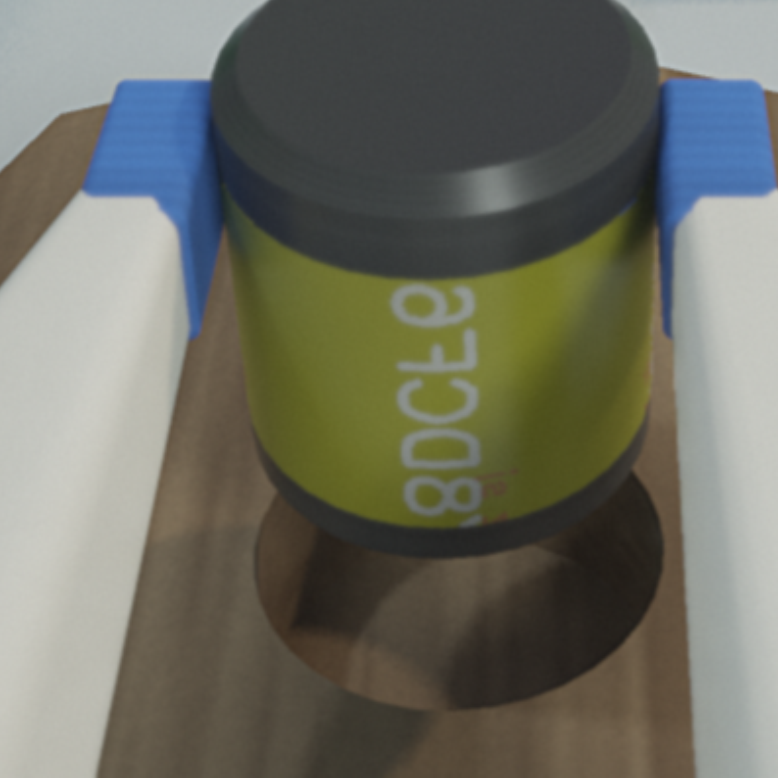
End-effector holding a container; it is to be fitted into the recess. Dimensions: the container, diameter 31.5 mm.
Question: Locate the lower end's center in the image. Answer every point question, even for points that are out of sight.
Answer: (452, 422)
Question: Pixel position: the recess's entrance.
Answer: (459, 545)
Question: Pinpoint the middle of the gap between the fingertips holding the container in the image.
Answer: (441, 139)
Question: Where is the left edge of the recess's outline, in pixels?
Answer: (253, 557)
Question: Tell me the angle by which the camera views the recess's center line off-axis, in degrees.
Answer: 43 degrees
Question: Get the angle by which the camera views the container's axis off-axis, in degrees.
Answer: 44 degrees
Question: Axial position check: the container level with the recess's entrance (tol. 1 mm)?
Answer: no
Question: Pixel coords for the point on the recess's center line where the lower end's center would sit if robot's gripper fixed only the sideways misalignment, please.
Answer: (453, 413)
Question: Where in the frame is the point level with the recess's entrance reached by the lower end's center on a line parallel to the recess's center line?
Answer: (458, 554)
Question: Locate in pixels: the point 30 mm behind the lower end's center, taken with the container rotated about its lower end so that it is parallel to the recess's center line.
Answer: (439, 116)
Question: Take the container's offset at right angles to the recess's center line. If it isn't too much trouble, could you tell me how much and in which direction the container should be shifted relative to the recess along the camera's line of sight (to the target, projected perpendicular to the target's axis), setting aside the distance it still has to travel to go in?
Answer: 1.1 mm away from the camera
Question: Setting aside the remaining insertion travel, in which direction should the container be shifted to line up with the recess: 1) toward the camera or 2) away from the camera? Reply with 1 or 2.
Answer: 2
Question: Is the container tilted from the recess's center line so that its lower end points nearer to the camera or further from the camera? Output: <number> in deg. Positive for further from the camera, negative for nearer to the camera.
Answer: +2
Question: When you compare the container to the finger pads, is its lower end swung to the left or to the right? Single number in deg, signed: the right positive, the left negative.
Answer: 0
